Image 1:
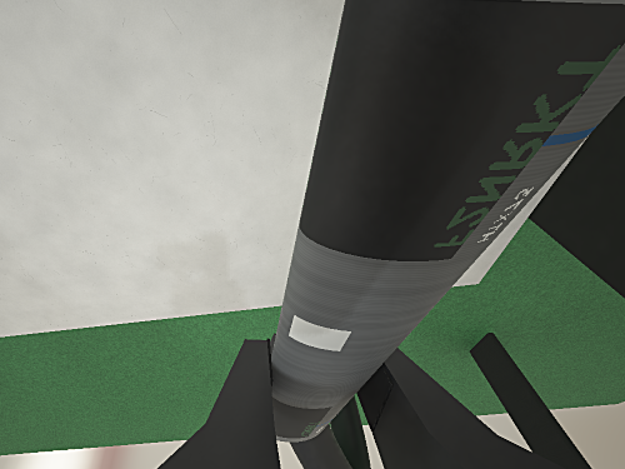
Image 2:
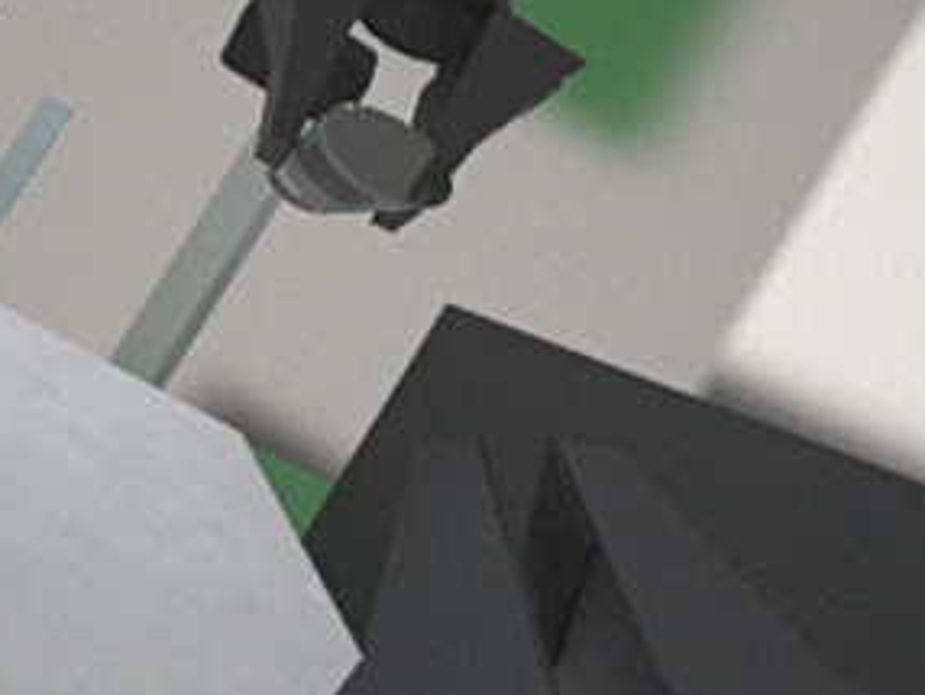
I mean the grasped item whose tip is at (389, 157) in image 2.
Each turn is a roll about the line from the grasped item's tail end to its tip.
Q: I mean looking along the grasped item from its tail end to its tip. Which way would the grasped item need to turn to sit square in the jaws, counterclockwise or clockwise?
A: clockwise
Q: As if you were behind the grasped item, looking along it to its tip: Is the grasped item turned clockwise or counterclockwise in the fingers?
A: counterclockwise
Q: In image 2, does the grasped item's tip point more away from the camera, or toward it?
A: toward
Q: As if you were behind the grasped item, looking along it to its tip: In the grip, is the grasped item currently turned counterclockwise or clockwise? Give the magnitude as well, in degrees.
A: counterclockwise, 4°
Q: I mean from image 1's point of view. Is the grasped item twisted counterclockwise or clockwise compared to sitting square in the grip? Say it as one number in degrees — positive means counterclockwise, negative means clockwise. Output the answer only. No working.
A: 4
